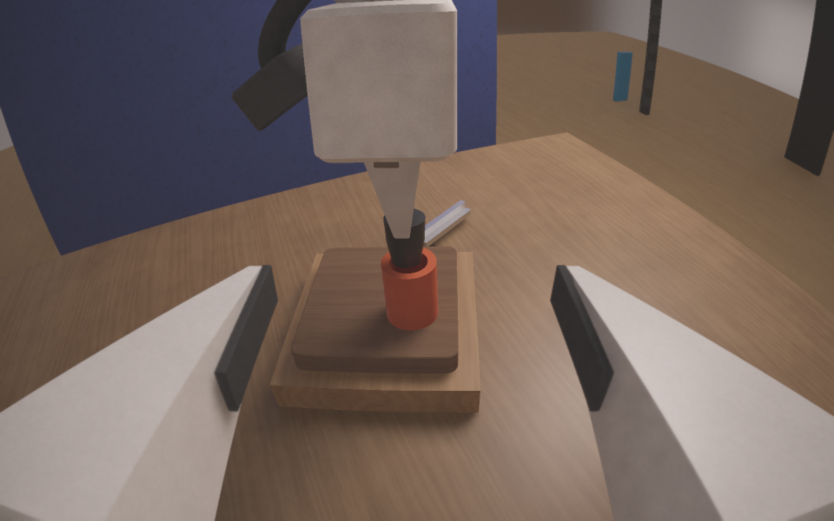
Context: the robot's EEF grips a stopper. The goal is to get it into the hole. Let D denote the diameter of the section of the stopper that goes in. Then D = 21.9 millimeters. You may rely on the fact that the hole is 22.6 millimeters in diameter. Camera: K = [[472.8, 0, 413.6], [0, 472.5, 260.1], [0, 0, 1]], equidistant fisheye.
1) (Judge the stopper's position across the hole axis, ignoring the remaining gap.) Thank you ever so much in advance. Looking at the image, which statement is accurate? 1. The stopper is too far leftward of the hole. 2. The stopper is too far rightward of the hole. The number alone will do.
1

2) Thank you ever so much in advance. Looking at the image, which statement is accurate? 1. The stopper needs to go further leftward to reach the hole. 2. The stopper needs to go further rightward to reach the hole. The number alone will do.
2

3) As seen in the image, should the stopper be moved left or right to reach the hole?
Right
